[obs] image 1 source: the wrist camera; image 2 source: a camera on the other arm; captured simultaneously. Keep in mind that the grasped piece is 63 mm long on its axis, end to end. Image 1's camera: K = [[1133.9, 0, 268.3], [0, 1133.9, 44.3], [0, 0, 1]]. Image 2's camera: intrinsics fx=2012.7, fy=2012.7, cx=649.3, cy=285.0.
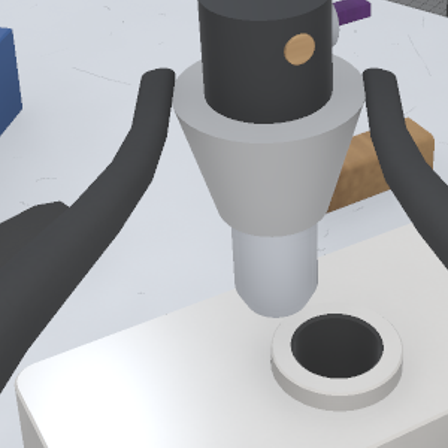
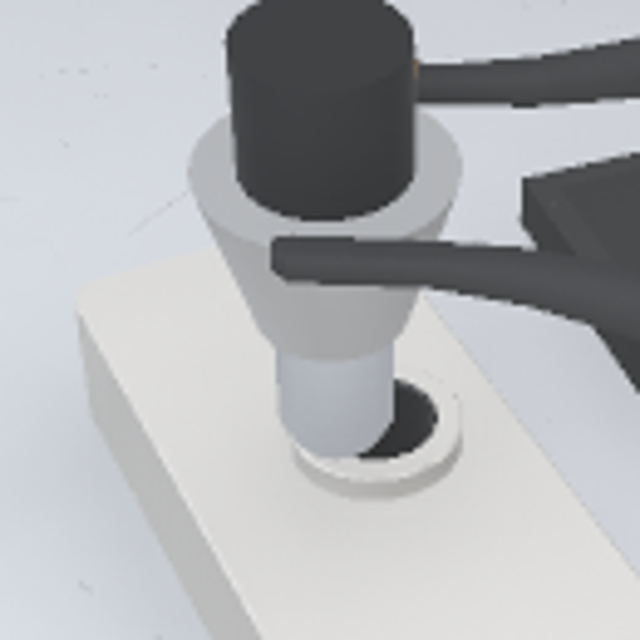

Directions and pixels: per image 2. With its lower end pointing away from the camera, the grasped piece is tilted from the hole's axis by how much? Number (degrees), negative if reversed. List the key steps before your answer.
If it were straight, the grasped piece would be seen about 47° from end-on
It's seen about 45° from end-on
Its top leans 47 - 45 = 2° toward the camera, so its lower end points away from the camera
Answer: 2
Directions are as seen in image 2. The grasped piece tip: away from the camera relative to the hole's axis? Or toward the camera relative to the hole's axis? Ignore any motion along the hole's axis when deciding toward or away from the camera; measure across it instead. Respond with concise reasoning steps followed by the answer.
Image 2: lower end at (338, 427), hole at (376, 417)
Image 1: lower end at (276, 296), hole at (336, 344)
Let g be the gap along the axis, d the offset away from image 2's camera, and s the offset to the right in image 2
s ≈ -5.3 mm
In image 2 it looks -1.1 mm out along the axis: 0.73 g + 0.68 d + 0.01 s = -1.1
In image 1 it looks -11.4 mm across the axis (right is positive): 0.98 d + 0.18 s = -11.4
Solving: g = 8.5 mm, d = -10.7 mm
Answer: toward
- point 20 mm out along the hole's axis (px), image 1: (339, 260)
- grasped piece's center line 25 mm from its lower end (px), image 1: (272, 185)
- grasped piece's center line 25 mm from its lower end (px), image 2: (331, 288)
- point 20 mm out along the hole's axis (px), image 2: (373, 310)
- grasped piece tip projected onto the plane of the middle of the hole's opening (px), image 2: (340, 471)
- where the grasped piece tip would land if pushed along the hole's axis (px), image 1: (277, 330)
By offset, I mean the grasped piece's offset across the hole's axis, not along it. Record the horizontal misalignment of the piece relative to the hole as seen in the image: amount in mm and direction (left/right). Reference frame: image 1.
11.3 mm left
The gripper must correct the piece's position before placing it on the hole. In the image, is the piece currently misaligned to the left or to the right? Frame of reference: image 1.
To the left
